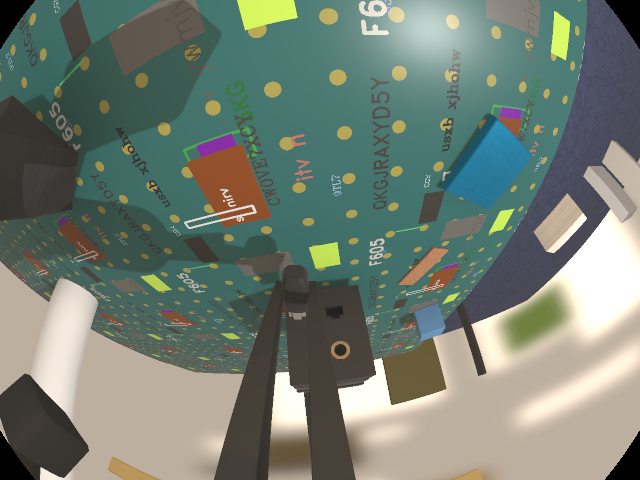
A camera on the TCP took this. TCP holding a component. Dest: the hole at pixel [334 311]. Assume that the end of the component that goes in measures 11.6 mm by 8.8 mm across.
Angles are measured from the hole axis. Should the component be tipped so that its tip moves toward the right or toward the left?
Its tip should move toward the right.
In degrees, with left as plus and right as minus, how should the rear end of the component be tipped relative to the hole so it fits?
+3°
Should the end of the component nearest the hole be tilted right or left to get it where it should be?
right
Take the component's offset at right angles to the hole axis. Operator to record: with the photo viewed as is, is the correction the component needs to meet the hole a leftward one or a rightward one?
Rightward
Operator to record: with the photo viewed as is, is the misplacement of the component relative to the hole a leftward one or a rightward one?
Leftward
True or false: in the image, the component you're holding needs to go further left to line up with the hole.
False
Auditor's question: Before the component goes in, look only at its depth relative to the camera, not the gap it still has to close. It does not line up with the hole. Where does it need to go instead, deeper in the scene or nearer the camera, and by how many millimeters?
Deeper in the scene, 4.5 mm
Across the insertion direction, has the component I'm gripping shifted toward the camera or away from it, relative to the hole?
It has shifted toward the camera.
